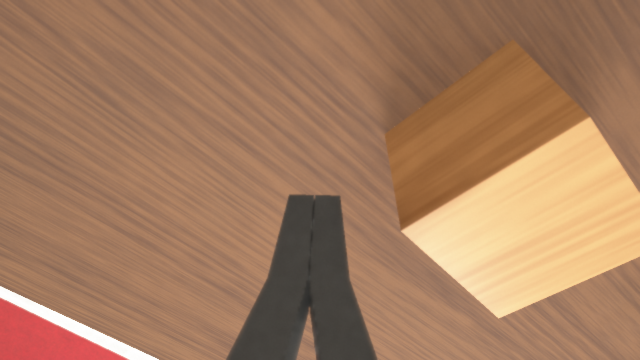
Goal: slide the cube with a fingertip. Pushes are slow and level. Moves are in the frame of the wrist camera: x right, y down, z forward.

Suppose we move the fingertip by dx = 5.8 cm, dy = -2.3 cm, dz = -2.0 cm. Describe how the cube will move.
It slides, and turns clockwise by about 10° (seen from above).
